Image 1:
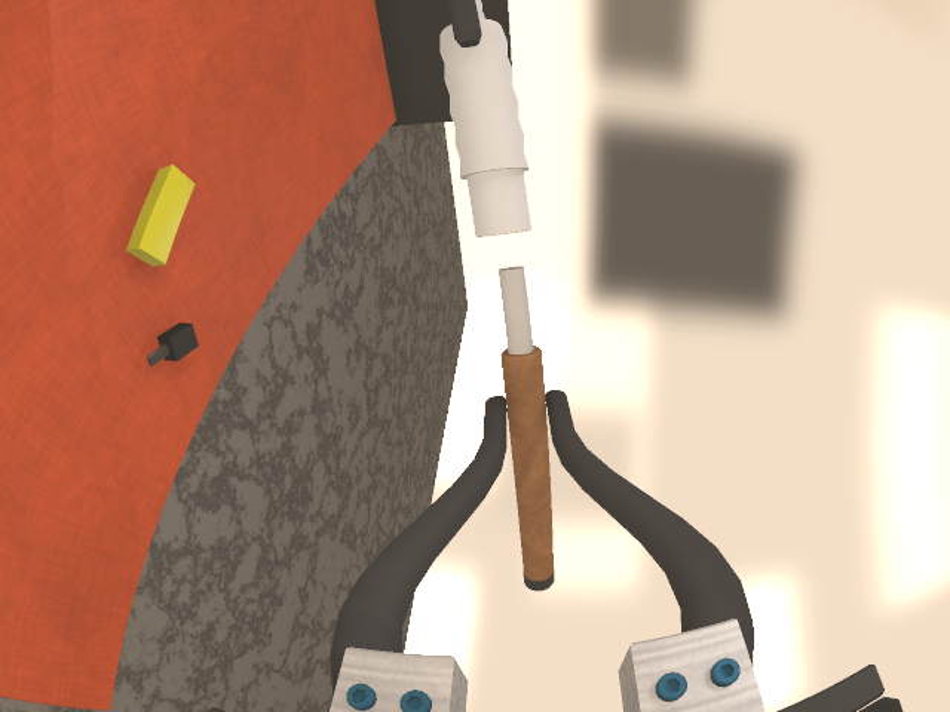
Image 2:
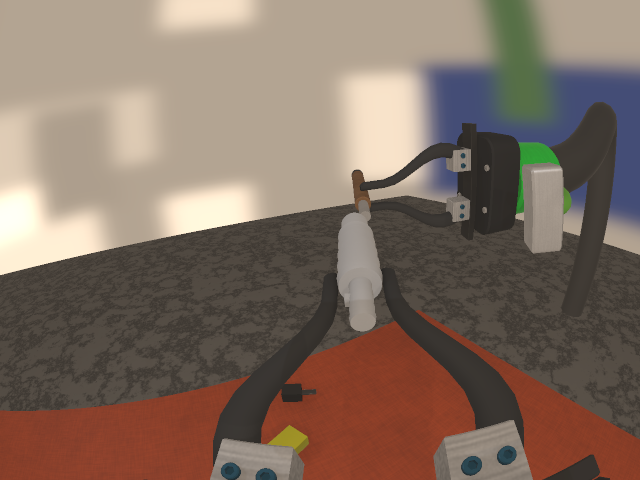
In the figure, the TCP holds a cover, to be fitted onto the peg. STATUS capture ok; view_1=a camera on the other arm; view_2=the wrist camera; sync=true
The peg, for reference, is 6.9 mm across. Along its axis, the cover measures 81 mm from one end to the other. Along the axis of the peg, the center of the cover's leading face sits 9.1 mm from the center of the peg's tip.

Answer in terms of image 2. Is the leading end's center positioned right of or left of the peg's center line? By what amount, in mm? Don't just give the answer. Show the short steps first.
Leading end at [354, 224], peg at [365, 216]
Gap along the axis ≈ 9.1 mm
Pushed straight on, it lands at [354, 219]
Its miss has a component of 11.5 px left
Scale that way ≈ 1.62 px/mm
Offset = 11.5 / 1.62 = 7.1 mm
Answer: Left, 7.1 mm

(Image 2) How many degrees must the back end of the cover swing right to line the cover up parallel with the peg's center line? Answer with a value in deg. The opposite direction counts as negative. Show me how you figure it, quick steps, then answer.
Leading end at [354, 224]
50 mm back along its center line: [359, 271]
If it were straight, that would be at [357, 271]
The difference has a component of 1.3 px right
At about 2.35 px/mm, that's 1.3 / 2.35 = 0.6 mm
Its back end leans asin(0.6 / 50) = 1° that way, so its leading end points left
Answer: -1

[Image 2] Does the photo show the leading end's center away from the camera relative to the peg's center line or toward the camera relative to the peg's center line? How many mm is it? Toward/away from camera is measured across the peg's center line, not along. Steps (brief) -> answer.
Image 2: leading end at [354, 224], peg at [365, 216]
Image 1: leading end at [503, 233], peg at [511, 268]
Let g be the gap along the axis, d the offset away from image 2's camera, and s the offset to the right in image 2
s ≈ -7.1 mm
In image 2 it looks 3.7 mm out along the axis: 0.37 g + 0.93 d + 0.05 s = 3.7
In image 1 it looks 9.8 mm out along the axis: 0.99 g - 0.11 s = 9.8
Solving: g = 9.1 mm, d = 0.7 mm
Answer: Away, 0.7 mm
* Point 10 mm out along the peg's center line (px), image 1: [506, 230]
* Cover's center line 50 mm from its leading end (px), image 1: [476, 62]
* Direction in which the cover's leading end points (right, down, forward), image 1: [0.15, 0.94, 0.30]
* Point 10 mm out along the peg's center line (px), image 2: [366, 222]
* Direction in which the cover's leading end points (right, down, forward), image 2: [0.09, -0.43, 0.90]
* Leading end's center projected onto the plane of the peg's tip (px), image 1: [507, 265]
